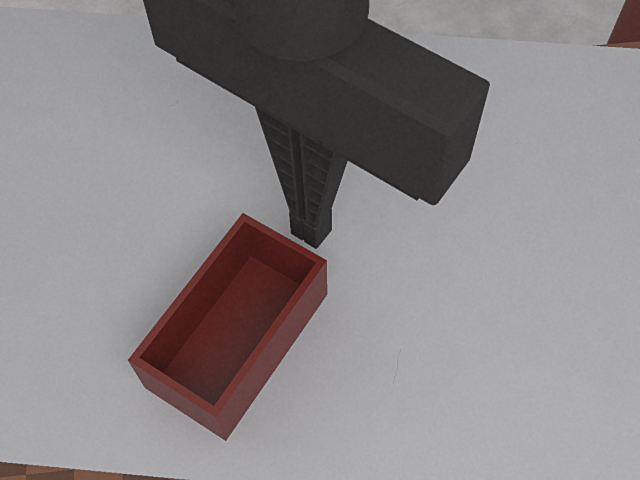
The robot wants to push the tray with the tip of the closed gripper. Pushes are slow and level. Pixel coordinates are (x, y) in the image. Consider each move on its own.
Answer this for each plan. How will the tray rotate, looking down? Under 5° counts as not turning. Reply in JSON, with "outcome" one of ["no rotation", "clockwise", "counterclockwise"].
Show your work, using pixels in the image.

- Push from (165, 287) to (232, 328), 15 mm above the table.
Center of mass: (235, 328)
The line of the push goes through the center of mass.
That leaves almost no lever to turn it.
Answer: {"outcome": "no rotation"}

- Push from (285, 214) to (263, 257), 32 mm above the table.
Center of mass: (235, 328)
The line of the push goes through the center of mass.
That leaves almost no lever to turn it.
Answer: {"outcome": "no rotation"}

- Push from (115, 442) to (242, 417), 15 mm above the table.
Center of mass: (235, 328)
Looking along the push, its line passes 47 mm right of the center of mass.
Pushing on the right turns it counterclockwise.
Answer: {"outcome": "counterclockwise"}

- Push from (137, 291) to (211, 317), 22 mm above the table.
Center of mass: (235, 328)
The line of the push goes through the center of mass.
That leaves almost no lever to turn it.
Answer: {"outcome": "no rotation"}

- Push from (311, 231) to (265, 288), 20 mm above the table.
Center of mass: (235, 328)
The line of the push goes through the center of mass.
That leaves almost no lever to turn it.
Answer: {"outcome": "no rotation"}

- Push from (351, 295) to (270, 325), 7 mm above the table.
Center of mass: (235, 328)
Looking along the push, its line passes 1 mm left of the center of mass.
The fingertip meets that side 54° from head-on, so it slides along it, and the force ends up right of the center of mass.
That turns it counterclockwise.
Answer: {"outcome": "counterclockwise"}

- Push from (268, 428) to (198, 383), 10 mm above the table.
Center of mass: (235, 328)
Looking along the push, its line passes 33 mm left of the center of mass.
Pushing on the left turns it clockwise.
Answer: {"outcome": "clockwise"}

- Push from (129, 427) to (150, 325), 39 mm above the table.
Center of mass: (235, 328)
Looking along the push, its line passes 39 mm left of the center of mass.
Pushing on the left turns it clockwise.
Answer: {"outcome": "clockwise"}
